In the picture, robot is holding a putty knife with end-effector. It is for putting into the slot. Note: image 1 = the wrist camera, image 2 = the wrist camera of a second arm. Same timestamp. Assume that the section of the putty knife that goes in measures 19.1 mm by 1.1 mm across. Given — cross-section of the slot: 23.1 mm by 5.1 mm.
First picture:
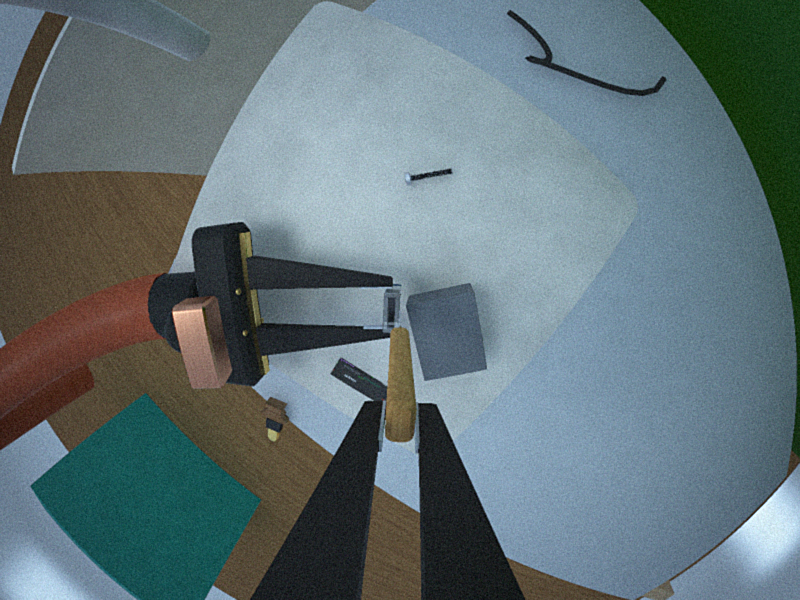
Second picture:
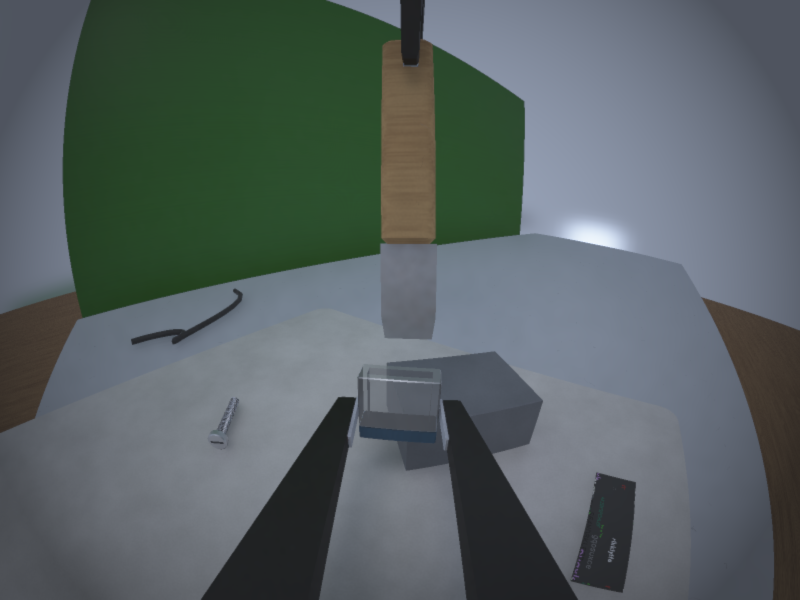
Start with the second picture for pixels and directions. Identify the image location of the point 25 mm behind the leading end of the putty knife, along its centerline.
[408, 268]
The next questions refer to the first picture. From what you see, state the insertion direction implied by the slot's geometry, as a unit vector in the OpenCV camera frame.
[0.03, -0.28, 0.96]
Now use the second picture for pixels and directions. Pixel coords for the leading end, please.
[408, 338]
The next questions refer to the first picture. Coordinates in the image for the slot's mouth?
[391, 313]
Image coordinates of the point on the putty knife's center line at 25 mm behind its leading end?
[399, 335]
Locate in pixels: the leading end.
[398, 322]
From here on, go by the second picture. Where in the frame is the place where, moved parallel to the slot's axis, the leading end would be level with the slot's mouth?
[407, 366]
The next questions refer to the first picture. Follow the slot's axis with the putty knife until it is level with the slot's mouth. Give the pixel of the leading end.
[399, 316]
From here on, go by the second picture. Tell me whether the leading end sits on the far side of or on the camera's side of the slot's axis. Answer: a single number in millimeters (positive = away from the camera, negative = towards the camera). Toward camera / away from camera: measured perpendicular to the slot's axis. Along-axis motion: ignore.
5.7
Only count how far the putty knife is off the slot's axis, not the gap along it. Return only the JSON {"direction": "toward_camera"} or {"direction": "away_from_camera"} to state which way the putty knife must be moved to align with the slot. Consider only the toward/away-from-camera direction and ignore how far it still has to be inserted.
{"direction": "toward_camera"}
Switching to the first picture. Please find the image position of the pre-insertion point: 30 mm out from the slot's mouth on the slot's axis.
[388, 329]
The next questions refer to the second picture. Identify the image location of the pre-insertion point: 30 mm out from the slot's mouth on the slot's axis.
[403, 290]
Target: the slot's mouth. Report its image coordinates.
[400, 373]
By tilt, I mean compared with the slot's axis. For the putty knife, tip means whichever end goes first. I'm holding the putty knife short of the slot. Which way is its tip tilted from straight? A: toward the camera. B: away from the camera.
A
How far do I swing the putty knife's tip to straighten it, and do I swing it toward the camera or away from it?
2°, away from the camera
